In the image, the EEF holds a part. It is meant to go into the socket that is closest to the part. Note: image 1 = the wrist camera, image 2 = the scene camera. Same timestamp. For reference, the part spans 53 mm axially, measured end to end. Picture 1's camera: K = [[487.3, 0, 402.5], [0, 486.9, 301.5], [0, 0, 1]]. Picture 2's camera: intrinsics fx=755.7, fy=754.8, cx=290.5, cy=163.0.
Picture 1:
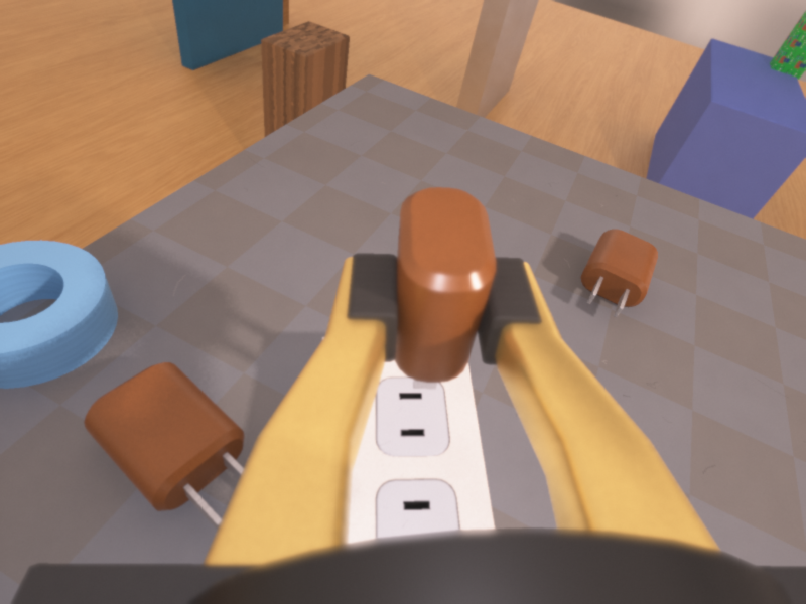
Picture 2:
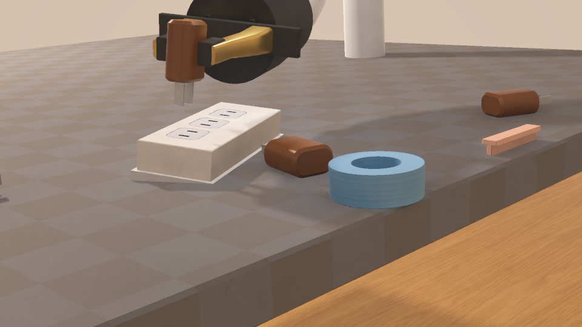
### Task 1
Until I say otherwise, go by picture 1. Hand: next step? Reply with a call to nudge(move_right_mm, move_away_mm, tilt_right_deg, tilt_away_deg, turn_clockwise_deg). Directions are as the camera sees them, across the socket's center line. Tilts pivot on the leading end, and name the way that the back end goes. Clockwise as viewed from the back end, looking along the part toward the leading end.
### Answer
nudge(-1.7, -4.0, -1, 4, -2)
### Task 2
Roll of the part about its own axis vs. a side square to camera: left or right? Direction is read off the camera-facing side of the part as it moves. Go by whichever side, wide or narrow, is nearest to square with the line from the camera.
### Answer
right
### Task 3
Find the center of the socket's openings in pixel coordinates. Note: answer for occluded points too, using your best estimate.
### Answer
[411, 413]
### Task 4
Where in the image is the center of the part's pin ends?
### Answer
[423, 367]
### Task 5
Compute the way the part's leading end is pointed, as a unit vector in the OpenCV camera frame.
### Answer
[-0.06, 0.63, 0.77]
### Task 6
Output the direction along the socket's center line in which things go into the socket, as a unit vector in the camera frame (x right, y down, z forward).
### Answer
[-0.05, 0.68, 0.73]
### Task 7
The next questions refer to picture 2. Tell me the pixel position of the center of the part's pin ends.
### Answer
[183, 104]
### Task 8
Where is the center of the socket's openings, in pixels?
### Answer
[188, 133]
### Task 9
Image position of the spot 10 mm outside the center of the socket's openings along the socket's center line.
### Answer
[188, 118]
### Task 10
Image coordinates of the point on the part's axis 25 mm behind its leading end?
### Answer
[185, 65]
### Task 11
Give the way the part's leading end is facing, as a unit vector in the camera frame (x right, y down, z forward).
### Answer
[-0.08, 0.97, 0.21]
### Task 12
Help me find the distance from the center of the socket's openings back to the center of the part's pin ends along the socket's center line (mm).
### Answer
19.3
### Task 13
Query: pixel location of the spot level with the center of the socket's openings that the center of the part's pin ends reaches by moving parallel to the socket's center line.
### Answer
[182, 134]
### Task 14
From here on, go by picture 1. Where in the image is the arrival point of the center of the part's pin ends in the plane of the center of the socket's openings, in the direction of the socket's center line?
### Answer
[418, 403]
